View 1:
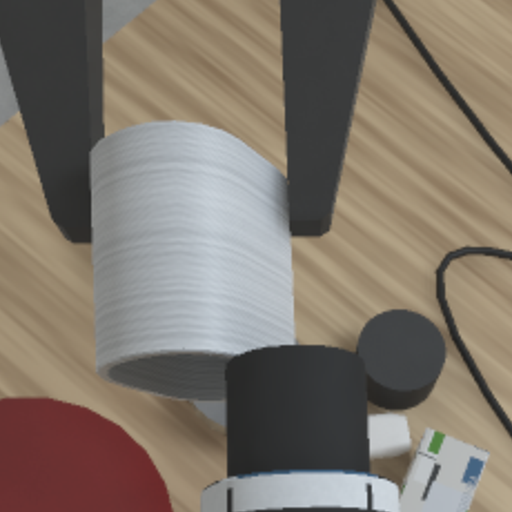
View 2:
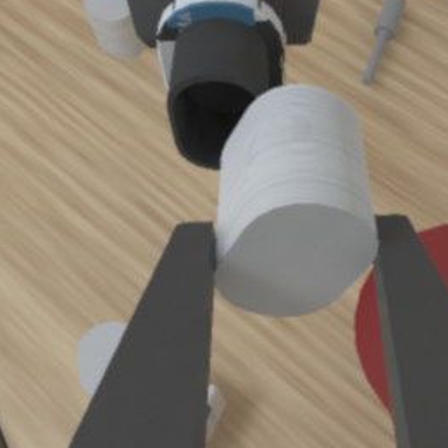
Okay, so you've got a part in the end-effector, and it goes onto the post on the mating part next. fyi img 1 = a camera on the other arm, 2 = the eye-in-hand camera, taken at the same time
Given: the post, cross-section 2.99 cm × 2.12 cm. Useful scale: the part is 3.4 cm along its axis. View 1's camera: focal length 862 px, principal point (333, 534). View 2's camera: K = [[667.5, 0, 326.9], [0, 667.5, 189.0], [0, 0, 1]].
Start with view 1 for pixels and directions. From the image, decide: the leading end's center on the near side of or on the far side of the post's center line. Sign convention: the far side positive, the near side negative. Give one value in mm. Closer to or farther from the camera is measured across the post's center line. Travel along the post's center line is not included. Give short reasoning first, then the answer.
View 1: leading end at (201, 379), post at (295, 380)
View 2: leading end at (290, 146), post at (219, 126)
Let g be the gap along the axis, d the offset away from view 1's camera, and s the offset to the right in view 1
s ≈ -15.1 mm
In view 1 it looks 0.5 mm out along the axis: 0.94 g - 0.33 d - 0.02 s = 0.5
In view 2 it looks 3.1 mm out along the axis: 0.72 g + 0.68 d + 0.15 s = 3.1
Solving: g = 2.2 mm, d = 5.6 mm
=> 5.6

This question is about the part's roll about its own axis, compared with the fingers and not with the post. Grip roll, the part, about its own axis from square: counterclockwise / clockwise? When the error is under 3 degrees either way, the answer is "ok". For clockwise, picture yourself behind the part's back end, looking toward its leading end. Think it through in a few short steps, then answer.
Across its leading end, its midline runs from (138, 391) to (269, 367)
Square in the fingers, that would run from (120, 382) to (281, 376)
So it's rolled about 30° clockwise
=> clockwise

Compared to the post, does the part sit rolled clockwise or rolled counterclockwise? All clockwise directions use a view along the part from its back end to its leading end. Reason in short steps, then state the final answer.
Across its leading end, its midline runs from (138, 391) to (269, 367)
Matched to the post, that would run from (120, 382) to (281, 376)
So it's rolled about 30° clockwise
=> clockwise

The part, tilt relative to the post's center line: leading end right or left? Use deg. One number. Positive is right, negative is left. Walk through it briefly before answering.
Leading end at (201, 379)
30 mm back along its center line: (194, 200)
If it were straight, that would be at (198, 208)
The difference has a component of 2.7 px left
At about 6.08 px/mm, that's 2.7 / 6.08 = 0.4 mm
Its back end leans asin(0.4 / 30) = 1° that way, so its leading end points right
=> 1

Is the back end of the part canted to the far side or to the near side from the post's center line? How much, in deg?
5 degrees to the near side
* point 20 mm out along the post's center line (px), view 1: (291, 261)
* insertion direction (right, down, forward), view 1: [0.04, 0.99, -0.16]
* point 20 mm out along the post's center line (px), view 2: (214, 197)
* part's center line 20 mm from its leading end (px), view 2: (292, 211)
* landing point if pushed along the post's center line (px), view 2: (290, 139)
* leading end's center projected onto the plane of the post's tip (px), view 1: (201, 392)
